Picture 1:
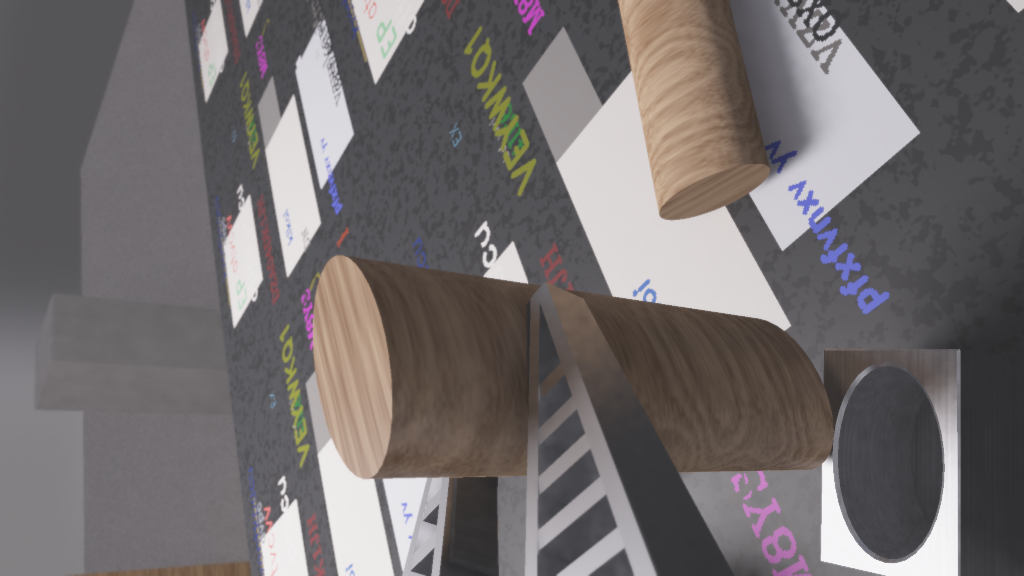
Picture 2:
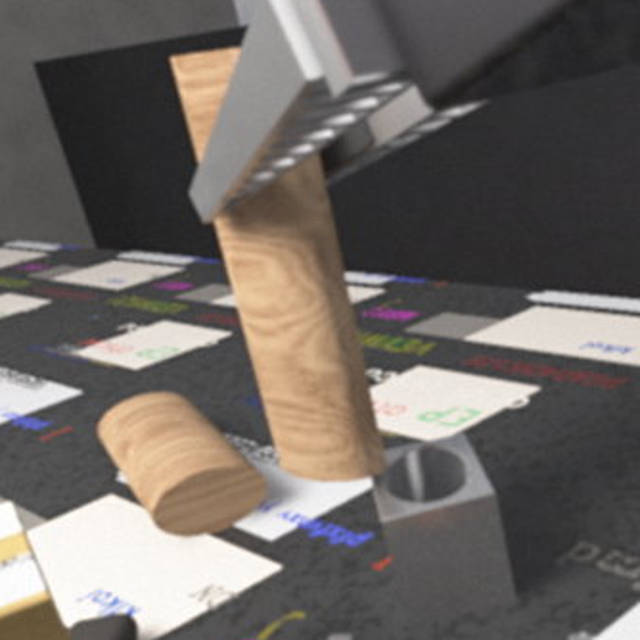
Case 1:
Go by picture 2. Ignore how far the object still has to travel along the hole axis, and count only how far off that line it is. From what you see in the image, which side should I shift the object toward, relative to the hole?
The right

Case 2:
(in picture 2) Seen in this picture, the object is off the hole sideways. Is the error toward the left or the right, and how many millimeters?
Toward the left, 24 mm

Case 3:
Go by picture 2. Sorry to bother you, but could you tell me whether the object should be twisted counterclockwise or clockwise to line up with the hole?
Clockwise

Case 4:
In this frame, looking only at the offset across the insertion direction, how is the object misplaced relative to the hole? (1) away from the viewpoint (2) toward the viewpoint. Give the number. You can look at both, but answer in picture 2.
1

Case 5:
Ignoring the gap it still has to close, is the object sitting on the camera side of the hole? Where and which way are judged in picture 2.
No

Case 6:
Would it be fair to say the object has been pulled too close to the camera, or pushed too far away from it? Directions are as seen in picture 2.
pushed
